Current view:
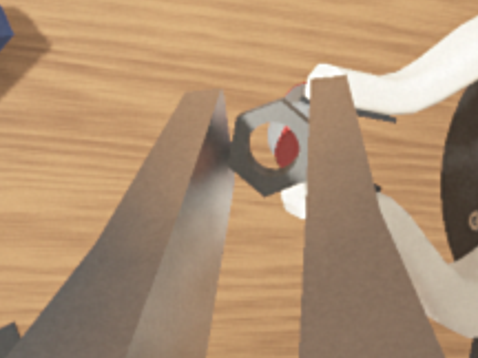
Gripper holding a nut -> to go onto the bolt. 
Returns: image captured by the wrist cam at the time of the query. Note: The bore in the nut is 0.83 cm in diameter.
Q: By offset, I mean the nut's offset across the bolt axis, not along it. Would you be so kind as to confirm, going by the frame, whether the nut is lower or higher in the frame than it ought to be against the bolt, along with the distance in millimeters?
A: Higher, 5.3 mm
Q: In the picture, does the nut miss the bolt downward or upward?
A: It misses upward in the picture.
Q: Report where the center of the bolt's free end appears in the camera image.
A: [295, 153]
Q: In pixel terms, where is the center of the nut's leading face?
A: [275, 142]
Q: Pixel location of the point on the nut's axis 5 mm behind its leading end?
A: [273, 147]
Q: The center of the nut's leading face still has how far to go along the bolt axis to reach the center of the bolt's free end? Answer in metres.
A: Can't tell exactly when looking along the axis: probably 0.0100 to 0.0280 m. A look from the side would settle it.
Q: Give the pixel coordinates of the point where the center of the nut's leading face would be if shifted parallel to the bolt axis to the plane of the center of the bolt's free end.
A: [283, 124]
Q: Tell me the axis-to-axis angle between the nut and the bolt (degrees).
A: 1 degree
